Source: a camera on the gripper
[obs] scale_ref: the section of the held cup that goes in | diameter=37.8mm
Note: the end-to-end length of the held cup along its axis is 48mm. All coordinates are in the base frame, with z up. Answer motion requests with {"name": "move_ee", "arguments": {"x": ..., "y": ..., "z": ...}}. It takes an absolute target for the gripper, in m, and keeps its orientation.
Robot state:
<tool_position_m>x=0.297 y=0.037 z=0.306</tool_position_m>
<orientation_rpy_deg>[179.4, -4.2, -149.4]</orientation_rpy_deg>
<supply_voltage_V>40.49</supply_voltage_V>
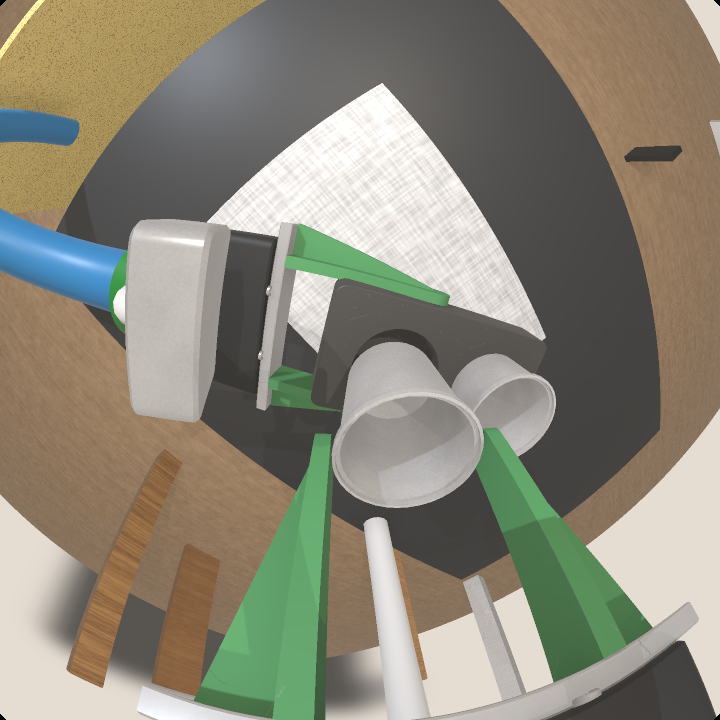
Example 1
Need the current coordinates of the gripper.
x=0.297 y=0.037 z=0.306
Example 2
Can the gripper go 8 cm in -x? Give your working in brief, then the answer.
Now at x=0.297 y=0.037 z=0.306
Move by x=-0.080 y=0.000 z=0.000
x: 0.297 - 0.080 = 0.217
y: 0.037 + 0.000 = 0.037
z: 0.306 + 0.000 = 0.306
Answer: {"name": "move_ee", "arguments": {"x": 0.217, "y": 0.037, "z": 0.306}}
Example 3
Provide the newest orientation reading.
[179.4, -4.2, -149.4]
